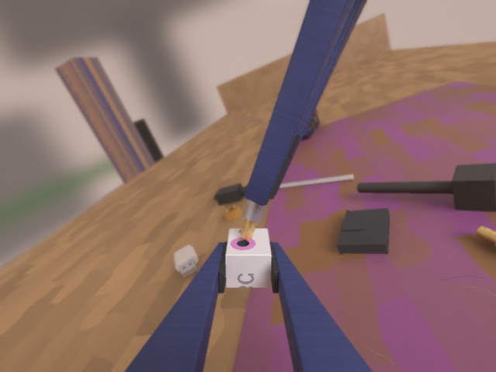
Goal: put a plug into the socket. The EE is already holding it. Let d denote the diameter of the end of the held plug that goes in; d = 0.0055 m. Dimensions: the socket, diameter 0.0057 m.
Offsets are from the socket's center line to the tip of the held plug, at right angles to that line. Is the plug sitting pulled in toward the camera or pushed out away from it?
Pushed out away from the camera, 3.5 mm.
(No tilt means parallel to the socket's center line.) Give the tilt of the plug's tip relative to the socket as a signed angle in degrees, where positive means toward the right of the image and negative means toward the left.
-16°
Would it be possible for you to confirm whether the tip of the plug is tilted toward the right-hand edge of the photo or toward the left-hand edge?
It is tilted toward the left-hand edge.
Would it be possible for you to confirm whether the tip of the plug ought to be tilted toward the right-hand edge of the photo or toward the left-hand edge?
It ought to be tilted toward the right-hand edge.
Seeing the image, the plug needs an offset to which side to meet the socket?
The left
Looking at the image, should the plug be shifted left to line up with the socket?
Yes
